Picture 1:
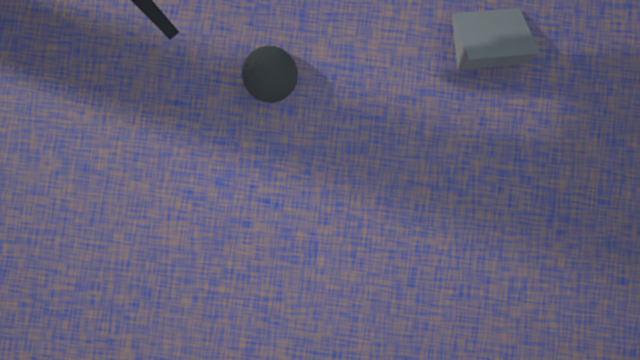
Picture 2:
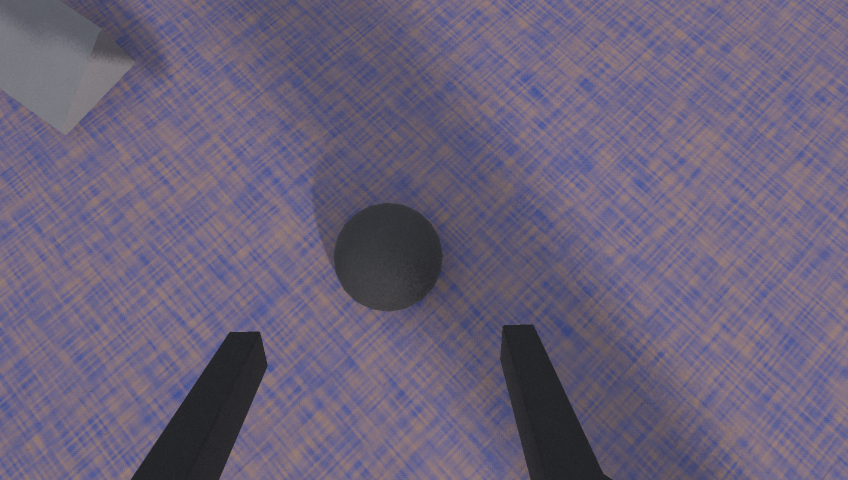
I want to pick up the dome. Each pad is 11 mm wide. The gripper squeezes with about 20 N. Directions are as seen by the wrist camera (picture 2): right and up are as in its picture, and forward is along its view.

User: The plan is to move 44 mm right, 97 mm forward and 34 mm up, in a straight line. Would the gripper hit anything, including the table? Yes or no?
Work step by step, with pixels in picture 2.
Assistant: Path of the gripper's tip: [383, 346] to [494, 225]
Height above the table: 70 mm to -16 mm
After 61 mm, a finger hits the dome at [380, 277].
Answer: Yes

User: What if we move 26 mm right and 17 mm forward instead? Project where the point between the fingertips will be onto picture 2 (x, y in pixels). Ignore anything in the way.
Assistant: [477, 332]

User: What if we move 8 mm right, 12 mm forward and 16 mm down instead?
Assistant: [414, 391]

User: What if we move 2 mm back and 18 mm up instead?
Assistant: [382, 275]

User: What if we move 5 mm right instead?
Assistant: [403, 346]

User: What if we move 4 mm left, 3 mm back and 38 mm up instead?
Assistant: [364, 195]

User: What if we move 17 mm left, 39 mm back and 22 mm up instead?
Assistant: [257, 267]

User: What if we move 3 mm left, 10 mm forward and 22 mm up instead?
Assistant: [374, 259]

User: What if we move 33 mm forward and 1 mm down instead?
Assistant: [392, 326]
